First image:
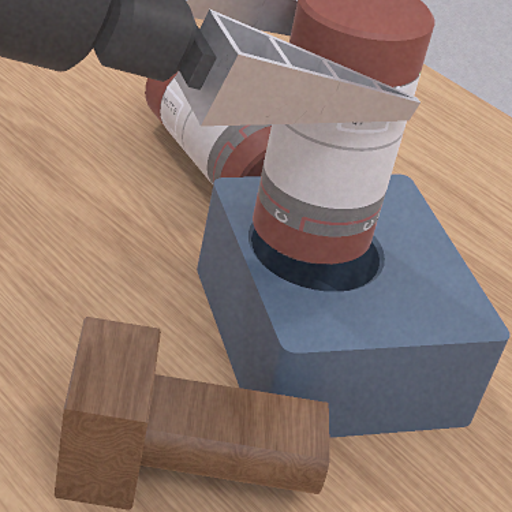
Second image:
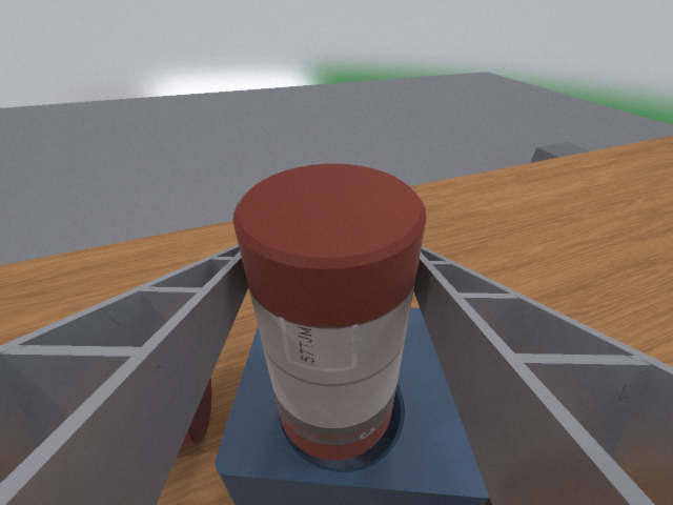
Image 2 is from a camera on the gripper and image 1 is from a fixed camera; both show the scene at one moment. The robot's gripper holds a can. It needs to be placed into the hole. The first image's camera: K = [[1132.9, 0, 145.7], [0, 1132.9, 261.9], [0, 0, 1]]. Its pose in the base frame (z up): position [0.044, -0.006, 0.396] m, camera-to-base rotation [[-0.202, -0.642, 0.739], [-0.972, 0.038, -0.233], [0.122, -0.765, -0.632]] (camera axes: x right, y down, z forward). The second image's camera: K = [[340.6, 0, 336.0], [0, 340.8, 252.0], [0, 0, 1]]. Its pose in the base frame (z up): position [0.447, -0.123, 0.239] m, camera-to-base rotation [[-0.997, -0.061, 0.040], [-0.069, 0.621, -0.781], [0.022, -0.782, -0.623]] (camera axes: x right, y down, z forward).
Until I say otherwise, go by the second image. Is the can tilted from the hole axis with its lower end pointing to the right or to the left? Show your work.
Lower end at (335,400)
50 mm back along its center line: (333,341)
If it were straight, that would be at (337,341)
The difference has a component of 4.1 px to the left
At about 2.3 px/mm, that's 4.1 / 2.3 = 1.8 mm
Its rear end leans asin(1.8 / 50) = 2° that way, so its lower end points to the right
So: right
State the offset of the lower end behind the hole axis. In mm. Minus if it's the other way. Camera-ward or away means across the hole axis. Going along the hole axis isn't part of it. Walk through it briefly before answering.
The second image: lower end at (335,400), hole at (341,402)
The first image: lower end at (311,230), hole at (316,245)
Let g be the gap along the axis, d the offset away from the second image's camera, and s the offset to the right in the second image
s ≈ -3.5 mm
In the second image it looks 0.6 mm out along the axis: 0.47 g + 0.88 d + 0.02 s = 0.6
In the first image it looks 6.8 mm out along the axis: 0.8 g + 0.29 d - 0.52 s = 6.8
Solving: g = 7.4 mm, d = -3.2 mm
So: -3.2
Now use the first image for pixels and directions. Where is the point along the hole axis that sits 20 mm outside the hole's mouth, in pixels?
(325,213)
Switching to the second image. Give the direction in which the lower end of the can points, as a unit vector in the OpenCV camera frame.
[0.01, 0.78, 0.62]
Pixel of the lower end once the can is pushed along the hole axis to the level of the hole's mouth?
(335,407)
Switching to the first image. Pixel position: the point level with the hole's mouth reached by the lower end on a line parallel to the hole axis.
(308,241)
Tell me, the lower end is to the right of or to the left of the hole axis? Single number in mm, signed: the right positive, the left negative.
-4.4
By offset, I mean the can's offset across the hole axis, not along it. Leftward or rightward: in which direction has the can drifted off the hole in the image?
Leftward
